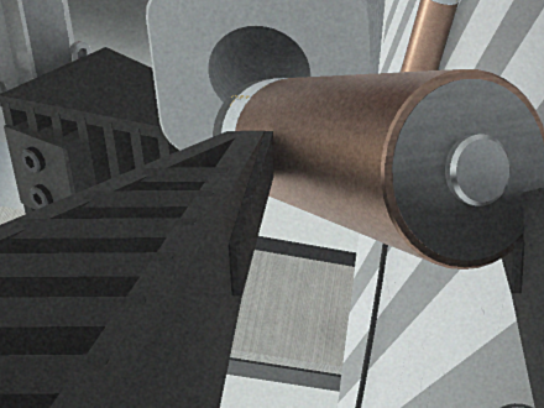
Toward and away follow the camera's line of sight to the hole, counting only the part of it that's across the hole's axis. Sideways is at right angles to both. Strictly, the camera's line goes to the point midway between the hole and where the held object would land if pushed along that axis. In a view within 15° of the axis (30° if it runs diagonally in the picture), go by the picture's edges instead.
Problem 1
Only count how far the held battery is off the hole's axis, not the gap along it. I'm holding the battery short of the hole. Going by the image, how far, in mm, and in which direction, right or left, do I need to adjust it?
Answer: 3.9 mm, left
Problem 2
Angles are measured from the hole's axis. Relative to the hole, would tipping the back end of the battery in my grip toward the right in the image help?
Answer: No
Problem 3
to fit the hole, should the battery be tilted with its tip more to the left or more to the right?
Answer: right
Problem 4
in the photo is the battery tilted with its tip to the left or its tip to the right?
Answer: left
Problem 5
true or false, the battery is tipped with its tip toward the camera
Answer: false
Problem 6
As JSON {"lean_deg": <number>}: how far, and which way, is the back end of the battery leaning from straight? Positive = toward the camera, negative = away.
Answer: {"lean_deg": 35}
